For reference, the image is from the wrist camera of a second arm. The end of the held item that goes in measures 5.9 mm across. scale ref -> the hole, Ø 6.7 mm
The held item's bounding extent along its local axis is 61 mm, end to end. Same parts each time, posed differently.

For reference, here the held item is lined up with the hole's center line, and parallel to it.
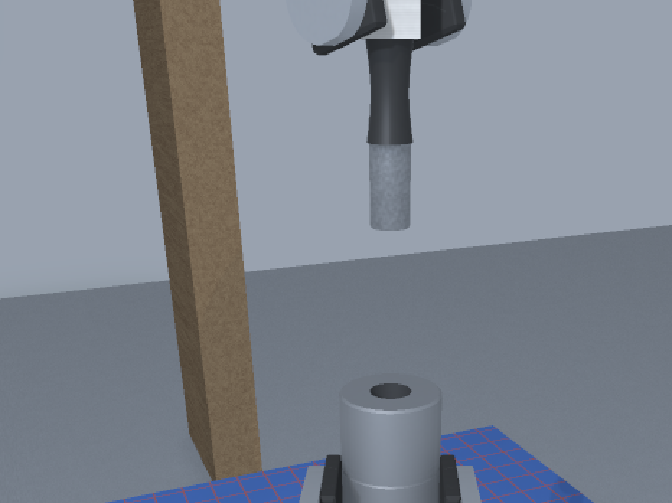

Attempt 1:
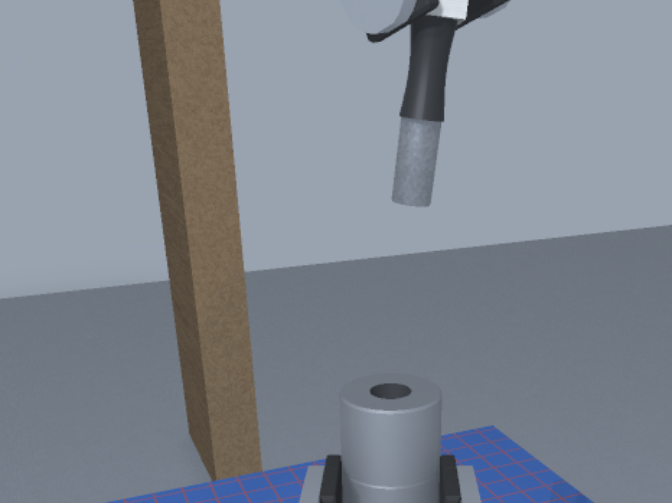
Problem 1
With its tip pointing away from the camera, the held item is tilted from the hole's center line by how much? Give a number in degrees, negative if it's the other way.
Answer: -2

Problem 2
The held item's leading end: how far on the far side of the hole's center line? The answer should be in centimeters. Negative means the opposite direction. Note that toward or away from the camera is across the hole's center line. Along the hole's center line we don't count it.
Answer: 0.4

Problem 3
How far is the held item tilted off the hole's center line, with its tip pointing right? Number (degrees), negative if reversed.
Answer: -7
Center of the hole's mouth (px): (390, 390)
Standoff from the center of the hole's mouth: 2.9 cm

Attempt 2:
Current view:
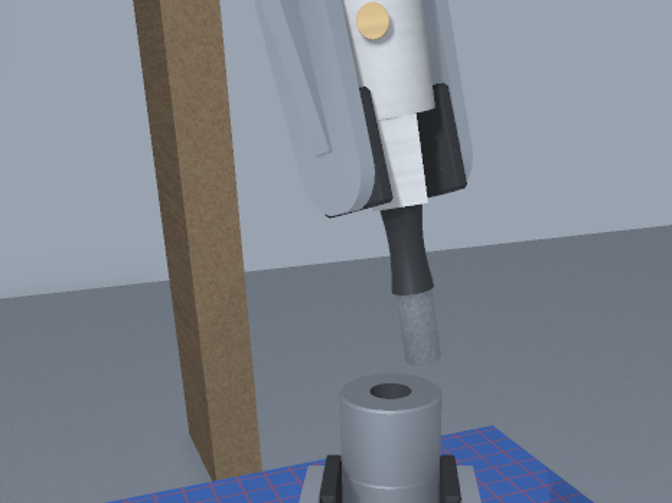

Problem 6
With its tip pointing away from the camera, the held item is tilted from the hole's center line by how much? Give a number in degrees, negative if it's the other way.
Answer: 0

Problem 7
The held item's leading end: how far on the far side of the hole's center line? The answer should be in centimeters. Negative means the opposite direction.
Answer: 0.1

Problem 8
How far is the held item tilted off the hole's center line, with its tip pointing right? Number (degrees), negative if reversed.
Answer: 9
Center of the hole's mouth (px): (390, 390)
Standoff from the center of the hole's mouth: 0.5 cm
